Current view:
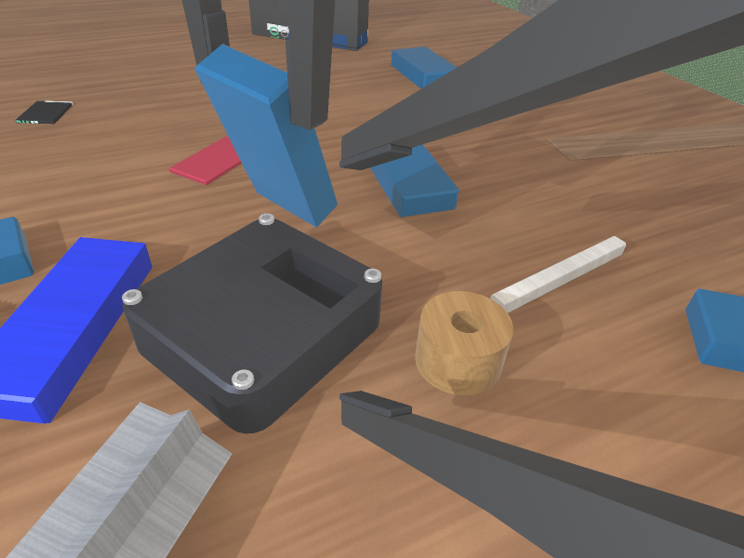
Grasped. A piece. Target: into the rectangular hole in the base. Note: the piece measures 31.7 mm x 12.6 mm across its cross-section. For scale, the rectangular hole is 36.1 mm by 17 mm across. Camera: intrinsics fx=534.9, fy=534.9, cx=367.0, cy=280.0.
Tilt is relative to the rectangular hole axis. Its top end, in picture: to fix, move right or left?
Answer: right
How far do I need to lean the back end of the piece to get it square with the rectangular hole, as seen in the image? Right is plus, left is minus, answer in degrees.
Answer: 12°
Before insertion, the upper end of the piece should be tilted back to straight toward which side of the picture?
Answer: Right
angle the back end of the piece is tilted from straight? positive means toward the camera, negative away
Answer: +18°
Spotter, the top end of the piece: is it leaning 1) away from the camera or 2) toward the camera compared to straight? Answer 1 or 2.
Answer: 2
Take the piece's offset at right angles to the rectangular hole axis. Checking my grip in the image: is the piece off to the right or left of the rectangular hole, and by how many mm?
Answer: Left, 3.1 mm
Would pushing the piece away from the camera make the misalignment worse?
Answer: Yes
